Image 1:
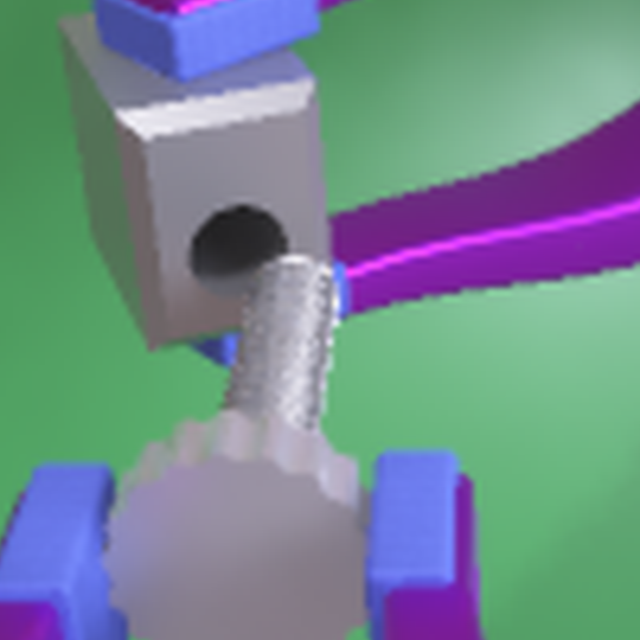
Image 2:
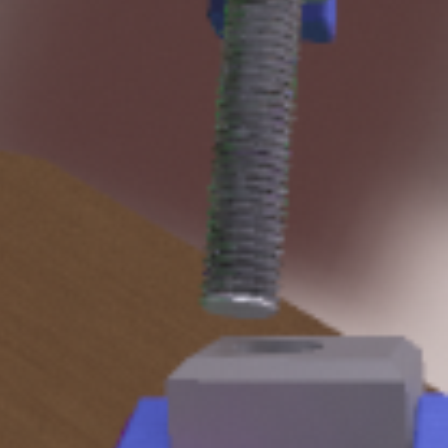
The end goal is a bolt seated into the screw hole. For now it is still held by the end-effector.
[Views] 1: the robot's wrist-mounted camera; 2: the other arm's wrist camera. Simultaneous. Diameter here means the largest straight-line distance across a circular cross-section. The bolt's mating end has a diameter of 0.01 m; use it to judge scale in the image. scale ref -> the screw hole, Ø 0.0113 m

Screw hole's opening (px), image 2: (277, 346)
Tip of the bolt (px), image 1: (294, 294)
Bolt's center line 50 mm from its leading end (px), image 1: (244, 547)
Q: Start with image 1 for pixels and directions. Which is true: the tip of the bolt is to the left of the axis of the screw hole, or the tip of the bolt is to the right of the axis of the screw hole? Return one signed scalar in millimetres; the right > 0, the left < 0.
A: +4.7
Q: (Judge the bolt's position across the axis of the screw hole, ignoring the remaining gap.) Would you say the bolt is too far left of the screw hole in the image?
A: No
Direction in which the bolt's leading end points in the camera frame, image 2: [-0.05, 0.99, -0.15]
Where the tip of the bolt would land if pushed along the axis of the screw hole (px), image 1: (281, 273)
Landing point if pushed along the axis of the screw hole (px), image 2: (241, 352)
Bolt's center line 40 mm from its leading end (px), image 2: (263, 8)
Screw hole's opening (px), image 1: (238, 252)
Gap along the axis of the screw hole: 5.3 mm
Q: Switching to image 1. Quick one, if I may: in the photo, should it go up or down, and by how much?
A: Up, 3.6 mm
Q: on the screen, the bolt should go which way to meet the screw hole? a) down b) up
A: b
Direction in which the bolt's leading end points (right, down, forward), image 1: [0.01, -0.52, 0.86]
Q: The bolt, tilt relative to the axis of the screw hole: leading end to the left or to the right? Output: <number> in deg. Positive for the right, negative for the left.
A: +22
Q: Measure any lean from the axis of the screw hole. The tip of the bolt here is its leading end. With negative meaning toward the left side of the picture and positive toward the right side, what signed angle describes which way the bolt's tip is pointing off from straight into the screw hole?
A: +22°
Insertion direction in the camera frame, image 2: [0.00, 0.98, 0.22]
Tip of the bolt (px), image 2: (239, 309)
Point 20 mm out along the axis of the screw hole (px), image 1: (290, 333)
